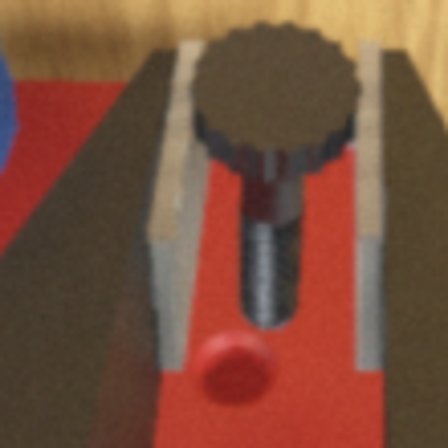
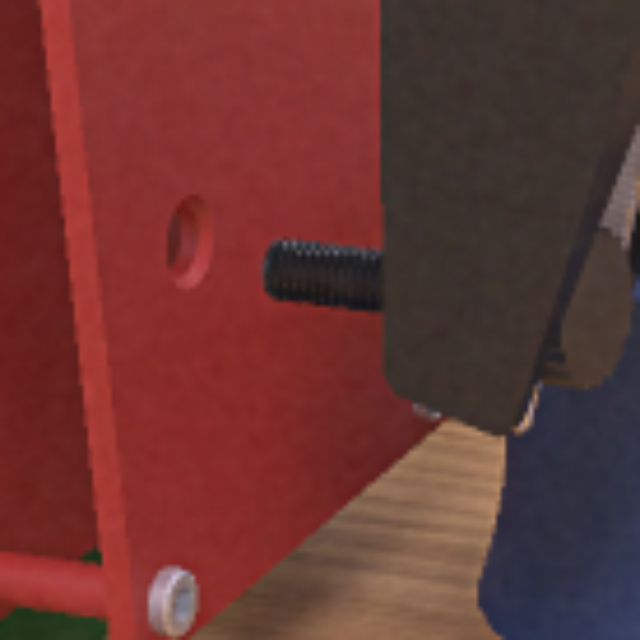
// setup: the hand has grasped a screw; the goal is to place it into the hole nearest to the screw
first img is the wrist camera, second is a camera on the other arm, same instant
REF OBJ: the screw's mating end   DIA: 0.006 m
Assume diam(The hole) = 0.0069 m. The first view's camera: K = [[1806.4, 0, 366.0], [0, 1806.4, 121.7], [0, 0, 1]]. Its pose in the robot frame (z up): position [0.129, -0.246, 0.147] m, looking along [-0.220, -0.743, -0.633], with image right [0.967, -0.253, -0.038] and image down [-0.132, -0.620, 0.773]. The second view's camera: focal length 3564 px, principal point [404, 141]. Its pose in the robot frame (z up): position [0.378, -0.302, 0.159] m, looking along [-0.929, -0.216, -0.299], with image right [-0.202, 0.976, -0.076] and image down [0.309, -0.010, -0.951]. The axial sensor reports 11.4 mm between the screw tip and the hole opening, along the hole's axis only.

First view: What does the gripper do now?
Tilt the screw's rear end 3.3 deg to the left, pivoting on its leading end. Move the screw 3.9 mm to the left. Then push it straight in.
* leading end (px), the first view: [268, 305]
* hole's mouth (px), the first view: [235, 369]
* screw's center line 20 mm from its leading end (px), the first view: [272, 180]
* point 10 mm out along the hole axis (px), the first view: [229, 315]
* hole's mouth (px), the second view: [190, 241]
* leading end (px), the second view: [277, 268]
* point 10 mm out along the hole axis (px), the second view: [283, 250]
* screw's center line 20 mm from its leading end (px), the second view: [466, 292]
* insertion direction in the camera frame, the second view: [-0.89, -0.07, 0.45]
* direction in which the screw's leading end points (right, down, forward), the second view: [-0.87, -0.09, 0.49]
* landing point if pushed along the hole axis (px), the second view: [170, 258]
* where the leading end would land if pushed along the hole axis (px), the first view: [273, 368]
